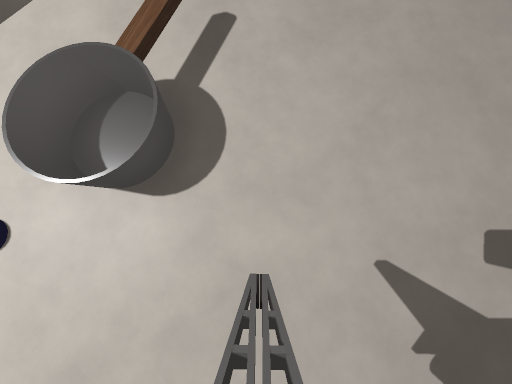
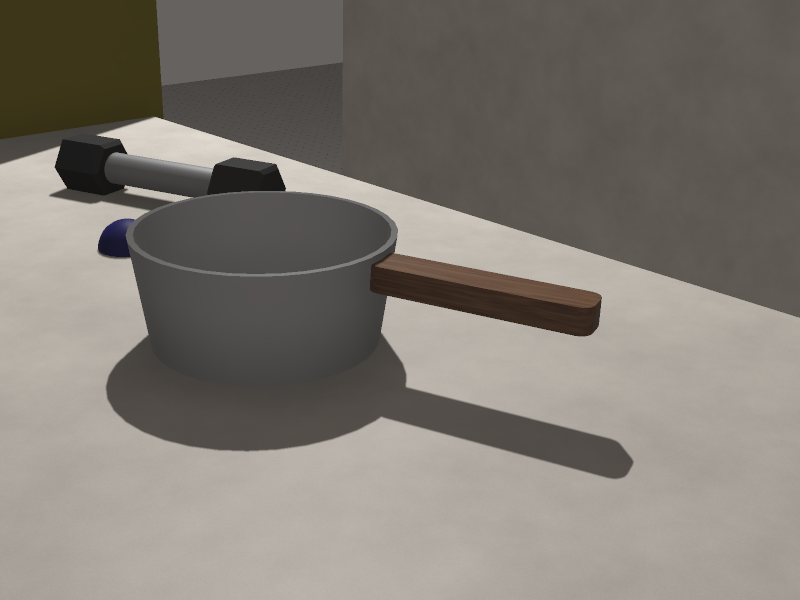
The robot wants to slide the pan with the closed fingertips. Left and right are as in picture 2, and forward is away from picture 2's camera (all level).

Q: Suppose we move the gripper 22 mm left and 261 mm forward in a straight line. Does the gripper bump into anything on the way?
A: No.
